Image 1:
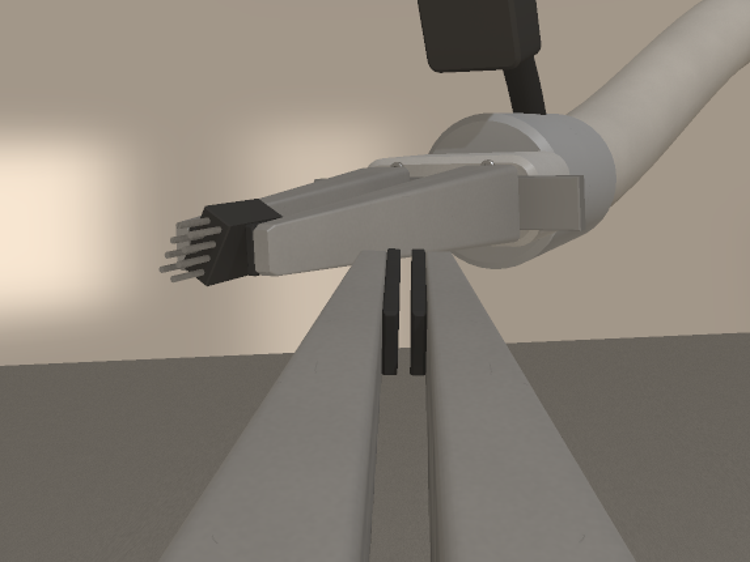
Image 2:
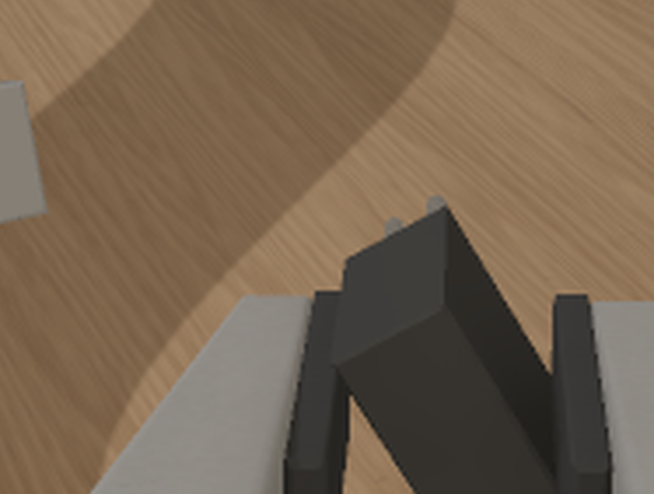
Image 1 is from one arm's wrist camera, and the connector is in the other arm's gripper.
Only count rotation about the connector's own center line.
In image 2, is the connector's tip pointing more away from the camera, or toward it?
away
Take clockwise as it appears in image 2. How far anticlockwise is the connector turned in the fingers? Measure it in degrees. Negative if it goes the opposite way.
31
